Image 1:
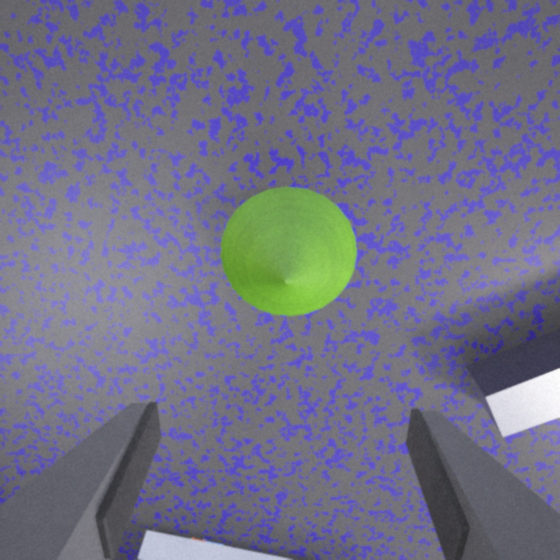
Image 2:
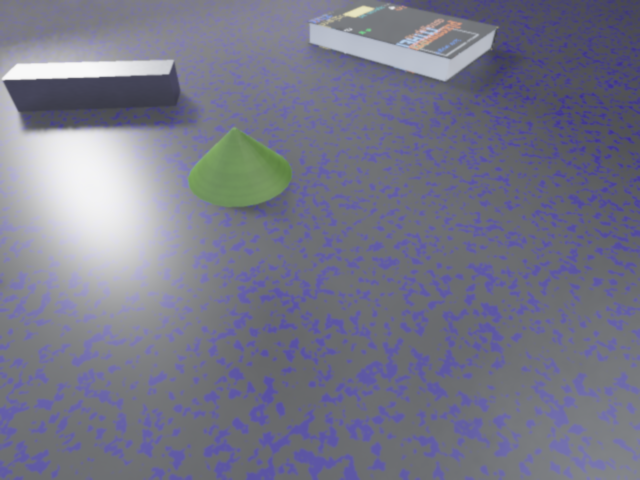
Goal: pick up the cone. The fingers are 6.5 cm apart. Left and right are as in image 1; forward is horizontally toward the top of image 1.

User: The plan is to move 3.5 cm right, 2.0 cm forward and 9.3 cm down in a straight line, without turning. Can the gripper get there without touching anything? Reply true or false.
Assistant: true
